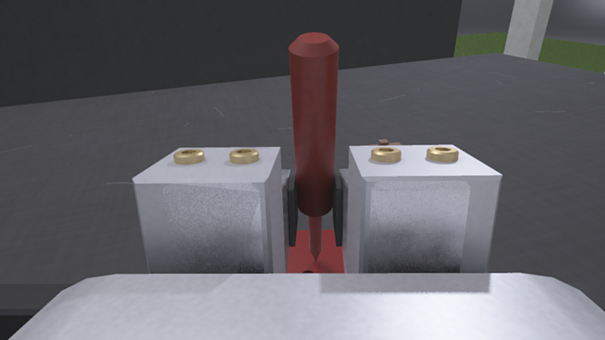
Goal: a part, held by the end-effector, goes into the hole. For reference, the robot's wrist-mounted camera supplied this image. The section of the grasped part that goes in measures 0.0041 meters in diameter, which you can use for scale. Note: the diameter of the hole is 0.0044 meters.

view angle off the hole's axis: 45.4°
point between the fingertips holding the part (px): (315, 193)
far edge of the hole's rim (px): (307, 270)

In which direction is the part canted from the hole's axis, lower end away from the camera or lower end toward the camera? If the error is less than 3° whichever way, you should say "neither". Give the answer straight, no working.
away
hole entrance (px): (307, 275)
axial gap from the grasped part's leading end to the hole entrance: 0.2 mm
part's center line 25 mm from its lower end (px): (315, 209)
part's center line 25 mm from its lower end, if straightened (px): (313, 198)
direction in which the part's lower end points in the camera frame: [0.02, 0.77, 0.64]

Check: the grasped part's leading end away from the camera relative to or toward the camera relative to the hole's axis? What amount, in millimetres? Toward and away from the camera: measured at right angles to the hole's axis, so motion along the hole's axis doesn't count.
6.8 mm away

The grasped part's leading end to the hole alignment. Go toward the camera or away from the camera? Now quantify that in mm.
6.8 mm toward
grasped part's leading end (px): (315, 259)
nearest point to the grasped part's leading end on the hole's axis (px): (307, 274)
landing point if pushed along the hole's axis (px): (315, 260)
